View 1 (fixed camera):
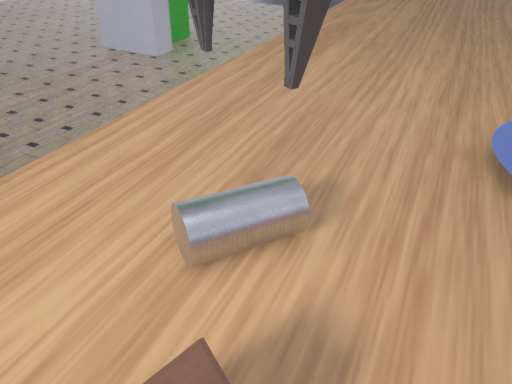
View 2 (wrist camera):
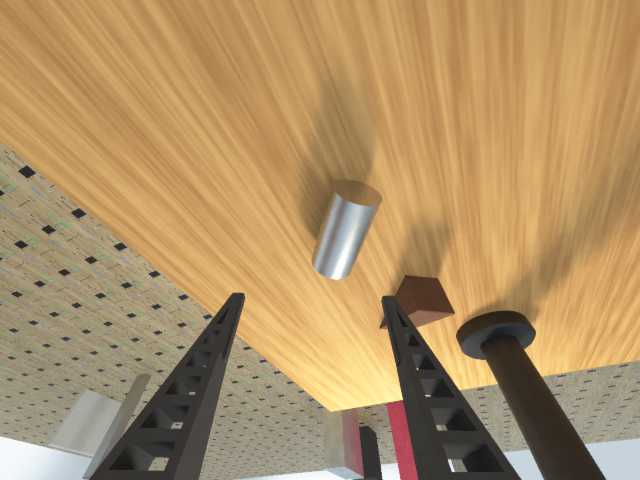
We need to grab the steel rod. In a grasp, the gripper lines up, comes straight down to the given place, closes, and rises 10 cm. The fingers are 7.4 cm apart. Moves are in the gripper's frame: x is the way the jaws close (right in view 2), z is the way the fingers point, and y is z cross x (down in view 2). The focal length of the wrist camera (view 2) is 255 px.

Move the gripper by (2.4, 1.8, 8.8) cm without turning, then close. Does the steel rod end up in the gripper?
Yes

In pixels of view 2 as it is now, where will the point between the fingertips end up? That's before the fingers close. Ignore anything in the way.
(343, 229)

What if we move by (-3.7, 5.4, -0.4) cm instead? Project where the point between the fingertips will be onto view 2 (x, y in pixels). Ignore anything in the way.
(256, 353)

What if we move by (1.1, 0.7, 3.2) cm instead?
(331, 265)
